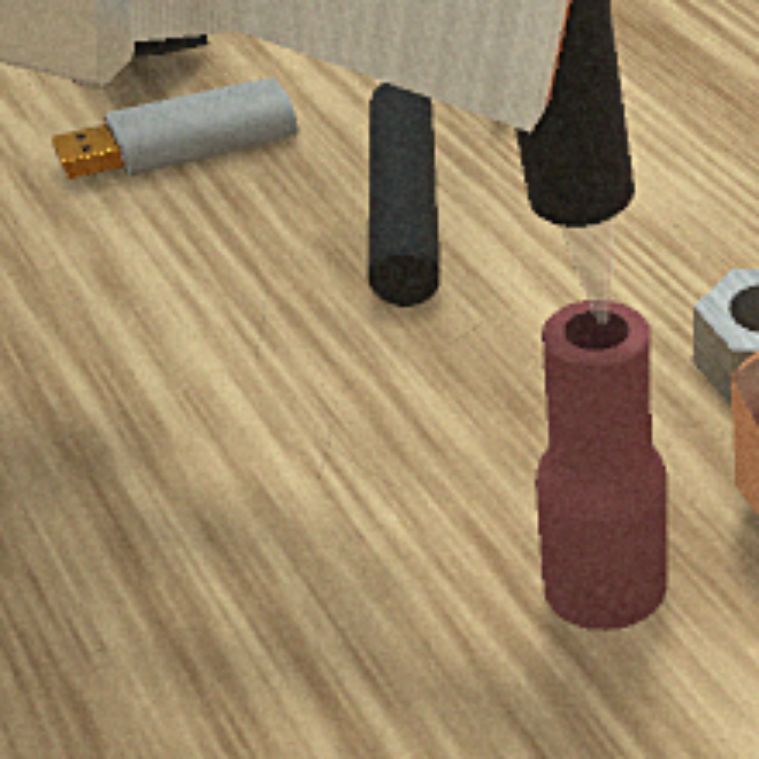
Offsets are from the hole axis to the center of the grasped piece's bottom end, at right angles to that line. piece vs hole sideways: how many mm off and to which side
0.9 mm, right
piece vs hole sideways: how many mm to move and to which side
0.9 mm, left
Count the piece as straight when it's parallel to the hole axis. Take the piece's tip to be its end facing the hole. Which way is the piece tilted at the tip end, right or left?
Right
